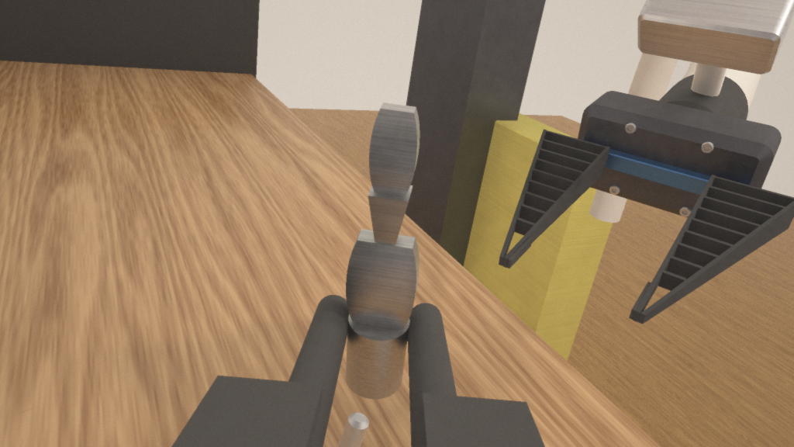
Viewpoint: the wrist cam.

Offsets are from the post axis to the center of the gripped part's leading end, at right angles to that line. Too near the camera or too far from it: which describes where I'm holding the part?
Too far from it.

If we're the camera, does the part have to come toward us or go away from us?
toward us

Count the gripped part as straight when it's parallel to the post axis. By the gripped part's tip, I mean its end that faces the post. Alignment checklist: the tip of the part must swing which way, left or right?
left

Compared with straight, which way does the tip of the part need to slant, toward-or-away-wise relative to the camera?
Toward the camera

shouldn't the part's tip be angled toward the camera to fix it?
yes
